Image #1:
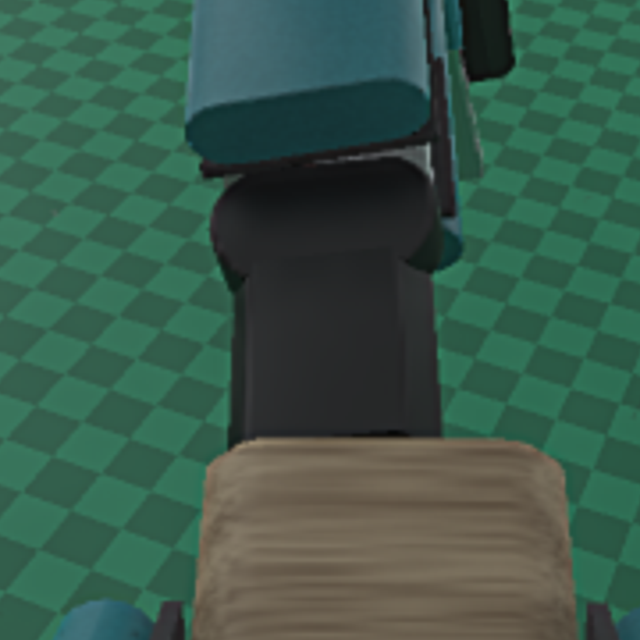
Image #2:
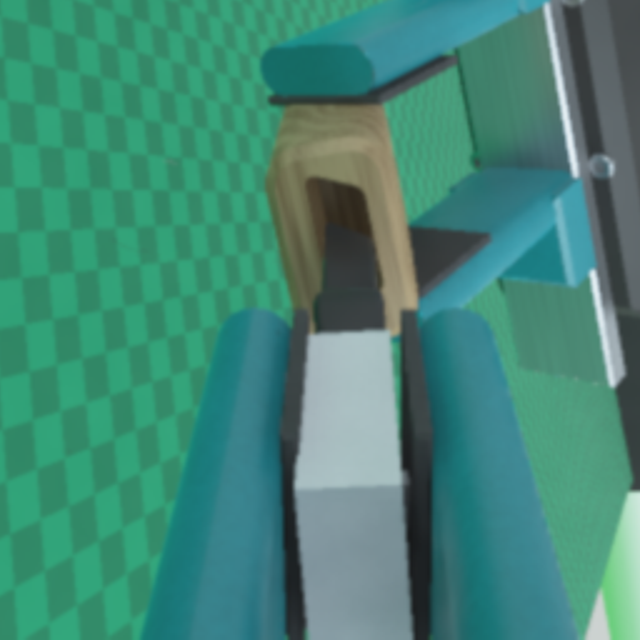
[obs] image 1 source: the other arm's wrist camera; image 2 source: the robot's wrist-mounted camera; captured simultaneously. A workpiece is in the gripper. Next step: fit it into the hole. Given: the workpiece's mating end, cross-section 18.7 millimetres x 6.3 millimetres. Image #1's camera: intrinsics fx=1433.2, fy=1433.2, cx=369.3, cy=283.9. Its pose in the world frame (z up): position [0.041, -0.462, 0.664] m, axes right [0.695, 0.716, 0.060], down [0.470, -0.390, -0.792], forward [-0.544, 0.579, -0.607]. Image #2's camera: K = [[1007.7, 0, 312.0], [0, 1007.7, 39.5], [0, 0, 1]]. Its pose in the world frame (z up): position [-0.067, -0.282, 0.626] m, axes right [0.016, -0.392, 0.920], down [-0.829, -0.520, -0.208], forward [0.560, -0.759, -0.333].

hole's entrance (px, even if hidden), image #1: (390,479)
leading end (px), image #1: (330,456)
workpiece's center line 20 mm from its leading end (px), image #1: (328,268)
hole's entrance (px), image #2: (346,243)
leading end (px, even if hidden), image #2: (353,285)
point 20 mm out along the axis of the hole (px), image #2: (345,310)
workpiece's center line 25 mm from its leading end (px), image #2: (355,391)
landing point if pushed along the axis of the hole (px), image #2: (353,278)
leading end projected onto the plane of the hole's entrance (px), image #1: (329,479)
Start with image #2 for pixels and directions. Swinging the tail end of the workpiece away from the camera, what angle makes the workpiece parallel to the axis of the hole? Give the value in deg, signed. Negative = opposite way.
-2
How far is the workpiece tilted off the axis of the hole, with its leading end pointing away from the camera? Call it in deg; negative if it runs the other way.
-2
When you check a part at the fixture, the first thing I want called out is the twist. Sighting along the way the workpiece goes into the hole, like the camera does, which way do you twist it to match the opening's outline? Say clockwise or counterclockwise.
counterclockwise
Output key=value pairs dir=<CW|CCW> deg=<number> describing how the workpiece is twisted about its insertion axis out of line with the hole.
dir=CW deg=7
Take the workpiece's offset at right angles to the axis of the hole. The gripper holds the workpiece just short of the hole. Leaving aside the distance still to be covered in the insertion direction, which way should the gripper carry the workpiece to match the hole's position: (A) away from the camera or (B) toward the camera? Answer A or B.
B
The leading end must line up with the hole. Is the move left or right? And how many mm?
1.0 mm left
